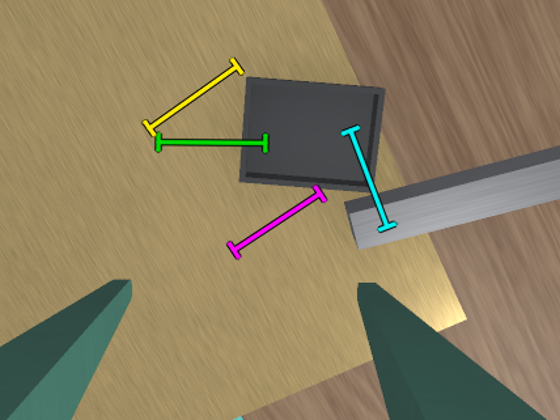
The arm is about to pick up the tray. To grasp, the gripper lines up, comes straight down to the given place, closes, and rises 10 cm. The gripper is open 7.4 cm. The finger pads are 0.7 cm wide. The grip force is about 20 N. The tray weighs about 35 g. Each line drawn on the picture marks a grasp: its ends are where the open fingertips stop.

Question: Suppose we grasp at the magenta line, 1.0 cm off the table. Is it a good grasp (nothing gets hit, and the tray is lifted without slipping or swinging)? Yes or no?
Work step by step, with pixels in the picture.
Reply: Open fingertips: (233, 250) and (319, 193)
Way in: a finger hits the tray at (324, 189).
Answer: No
